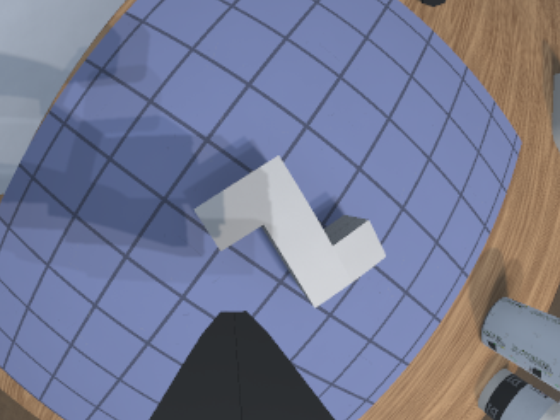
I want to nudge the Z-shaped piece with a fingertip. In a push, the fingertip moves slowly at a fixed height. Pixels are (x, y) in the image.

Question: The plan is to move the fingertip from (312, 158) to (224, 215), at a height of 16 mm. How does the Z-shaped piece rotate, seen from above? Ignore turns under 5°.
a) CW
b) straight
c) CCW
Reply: c

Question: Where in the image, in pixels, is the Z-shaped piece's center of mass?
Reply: (291, 231)

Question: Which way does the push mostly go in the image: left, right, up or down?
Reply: left
